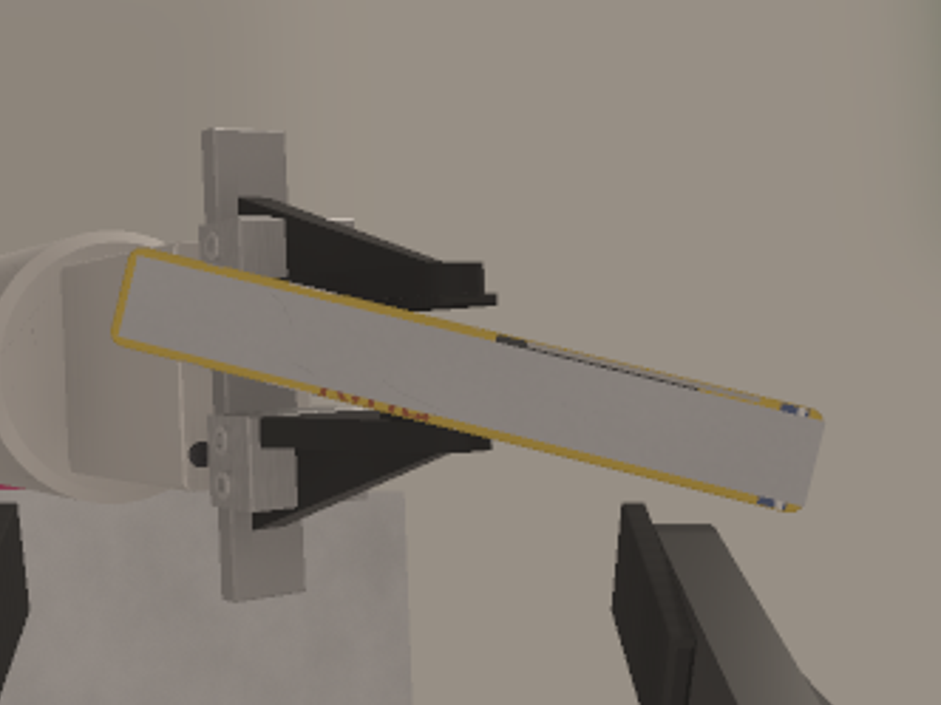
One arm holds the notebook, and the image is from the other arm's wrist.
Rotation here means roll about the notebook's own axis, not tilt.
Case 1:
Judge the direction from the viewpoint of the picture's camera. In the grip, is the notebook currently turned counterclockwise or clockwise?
clockwise
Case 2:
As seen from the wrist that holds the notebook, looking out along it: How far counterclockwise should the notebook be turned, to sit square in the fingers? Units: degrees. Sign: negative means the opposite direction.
-16.4
